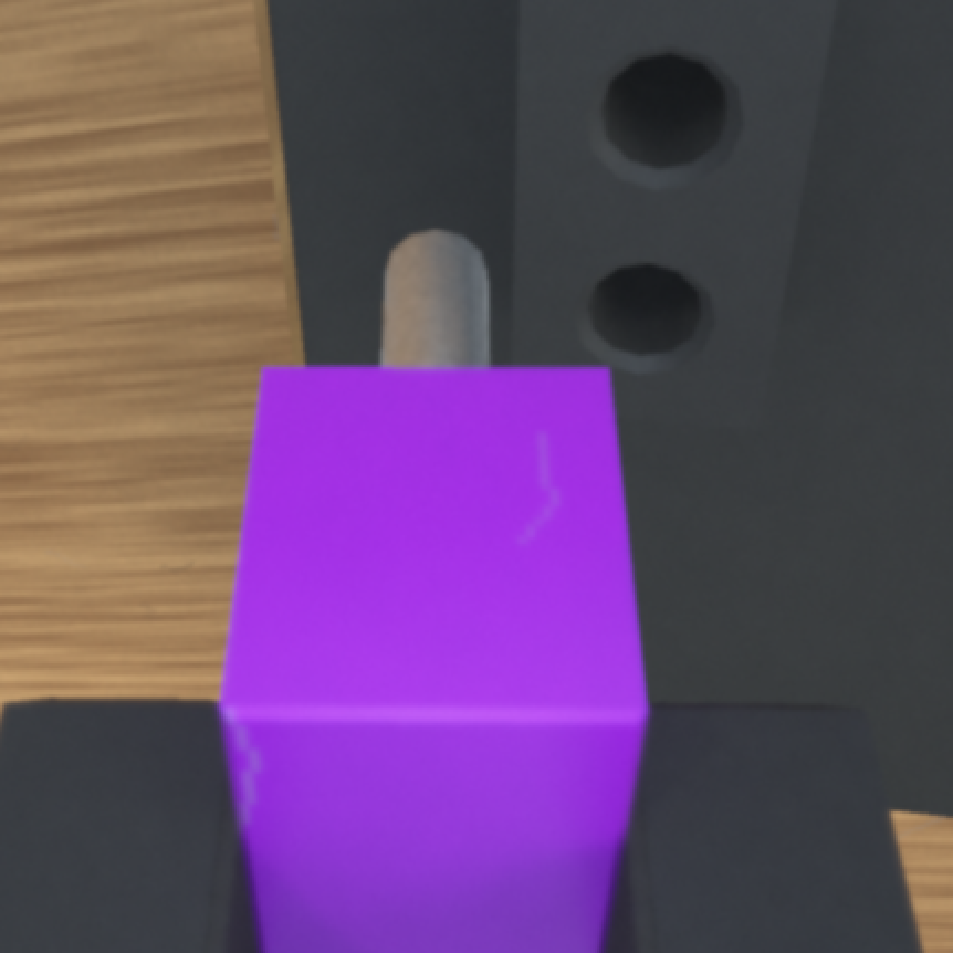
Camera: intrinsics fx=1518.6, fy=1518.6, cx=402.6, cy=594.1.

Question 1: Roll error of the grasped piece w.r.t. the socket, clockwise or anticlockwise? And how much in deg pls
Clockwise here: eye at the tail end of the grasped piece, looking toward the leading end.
2° clockwise

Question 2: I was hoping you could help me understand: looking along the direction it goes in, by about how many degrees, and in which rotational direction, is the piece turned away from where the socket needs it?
2° clockwise

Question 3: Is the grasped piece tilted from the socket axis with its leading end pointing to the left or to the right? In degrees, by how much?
9° left

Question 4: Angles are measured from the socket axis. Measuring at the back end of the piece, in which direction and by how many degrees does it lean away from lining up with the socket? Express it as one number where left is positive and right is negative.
-9°

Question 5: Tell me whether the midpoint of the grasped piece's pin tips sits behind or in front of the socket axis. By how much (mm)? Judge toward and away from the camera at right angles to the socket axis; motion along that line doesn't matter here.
4.3 mm behind

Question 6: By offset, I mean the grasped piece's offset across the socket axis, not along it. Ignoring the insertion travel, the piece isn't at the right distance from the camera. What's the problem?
It's too far from the camera.
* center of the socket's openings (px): (653, 225)
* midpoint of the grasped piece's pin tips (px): (435, 371)
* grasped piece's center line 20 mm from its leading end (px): (432, 681)
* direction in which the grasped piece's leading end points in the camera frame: [0.02, -0.74, 0.67]
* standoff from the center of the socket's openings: 9.5 mm
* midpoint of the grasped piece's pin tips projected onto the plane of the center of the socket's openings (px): (463, 261)
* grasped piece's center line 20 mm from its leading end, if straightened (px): (358, 675)
